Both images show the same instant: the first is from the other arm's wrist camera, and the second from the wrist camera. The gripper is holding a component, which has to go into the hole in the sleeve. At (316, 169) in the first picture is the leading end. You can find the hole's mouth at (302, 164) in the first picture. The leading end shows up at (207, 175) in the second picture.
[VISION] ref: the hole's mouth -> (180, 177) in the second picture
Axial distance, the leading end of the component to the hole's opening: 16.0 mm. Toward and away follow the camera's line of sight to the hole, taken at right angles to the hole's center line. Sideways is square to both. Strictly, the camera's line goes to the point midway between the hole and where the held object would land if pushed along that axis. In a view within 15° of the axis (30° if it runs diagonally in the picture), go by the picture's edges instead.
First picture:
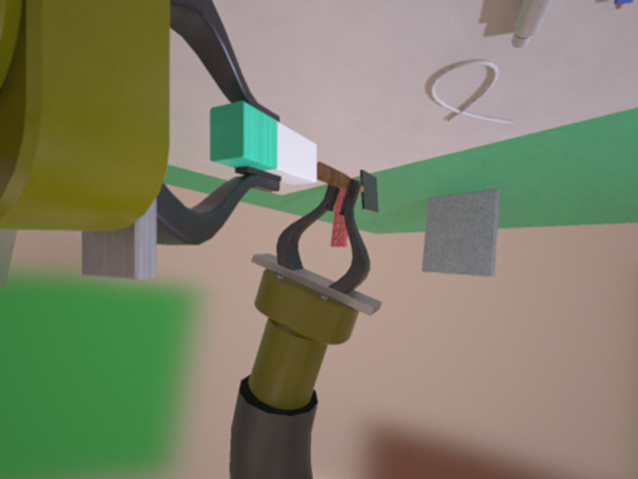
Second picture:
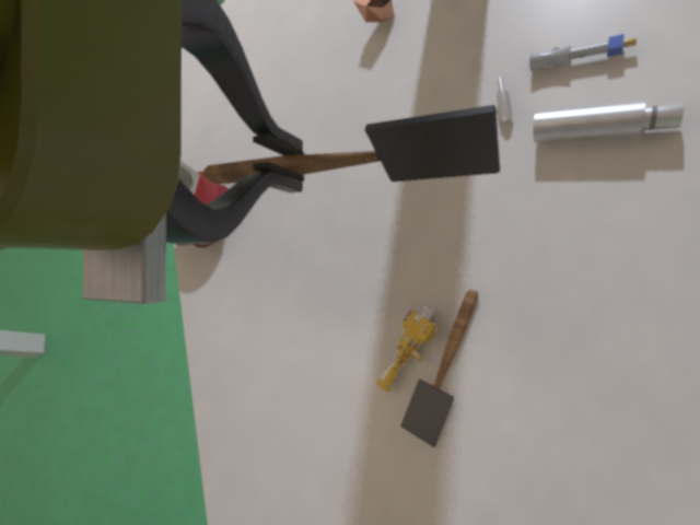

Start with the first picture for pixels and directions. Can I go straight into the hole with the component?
No. Turn the component 3 degrees counterclockwise, as seen from its back end. Then push it straight in.

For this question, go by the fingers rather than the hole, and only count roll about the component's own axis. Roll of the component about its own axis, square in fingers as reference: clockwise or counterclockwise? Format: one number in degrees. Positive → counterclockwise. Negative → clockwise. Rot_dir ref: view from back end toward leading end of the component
-22
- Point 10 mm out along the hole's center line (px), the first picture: (311, 168)
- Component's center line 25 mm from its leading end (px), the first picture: (333, 177)
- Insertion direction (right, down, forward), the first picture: [-0.42, 0.00, -0.91]
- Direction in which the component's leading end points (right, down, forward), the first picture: [-0.42, 0.00, -0.91]
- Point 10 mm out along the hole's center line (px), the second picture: (196, 175)
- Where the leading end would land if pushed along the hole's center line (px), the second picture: (181, 178)
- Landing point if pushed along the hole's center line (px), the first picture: (302, 163)

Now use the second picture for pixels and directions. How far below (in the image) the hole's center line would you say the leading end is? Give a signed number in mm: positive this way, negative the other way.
0

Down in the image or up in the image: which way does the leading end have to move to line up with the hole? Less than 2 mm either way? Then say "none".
none
